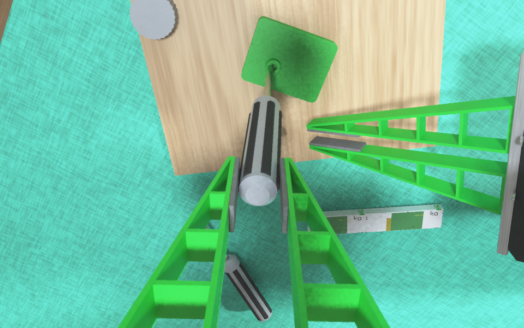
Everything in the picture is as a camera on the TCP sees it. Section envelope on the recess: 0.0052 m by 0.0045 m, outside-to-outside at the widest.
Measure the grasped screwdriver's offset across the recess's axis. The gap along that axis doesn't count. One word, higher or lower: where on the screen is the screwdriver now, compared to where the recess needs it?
higher

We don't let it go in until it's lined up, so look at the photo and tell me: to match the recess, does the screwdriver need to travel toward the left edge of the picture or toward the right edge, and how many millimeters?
Toward the right edge, 2.2 mm

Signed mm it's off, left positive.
2.2 mm

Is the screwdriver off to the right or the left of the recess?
It's off to the left.

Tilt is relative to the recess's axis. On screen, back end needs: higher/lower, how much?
Higher, 7°

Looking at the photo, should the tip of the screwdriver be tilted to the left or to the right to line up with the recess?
To the left.

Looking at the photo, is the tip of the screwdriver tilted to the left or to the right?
To the right.

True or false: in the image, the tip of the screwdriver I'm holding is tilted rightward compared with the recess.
True
